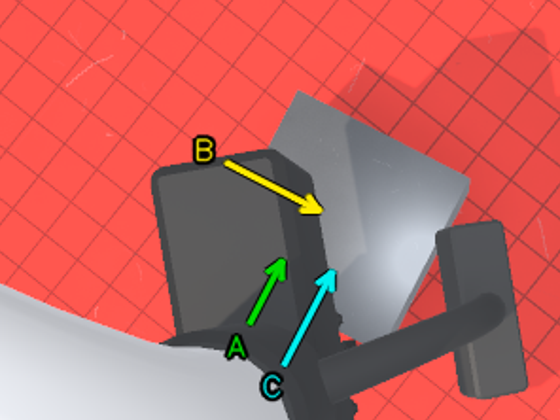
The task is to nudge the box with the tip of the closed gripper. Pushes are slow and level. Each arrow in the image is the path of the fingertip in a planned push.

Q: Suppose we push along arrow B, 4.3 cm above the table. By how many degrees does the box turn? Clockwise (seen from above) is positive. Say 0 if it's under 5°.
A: 0
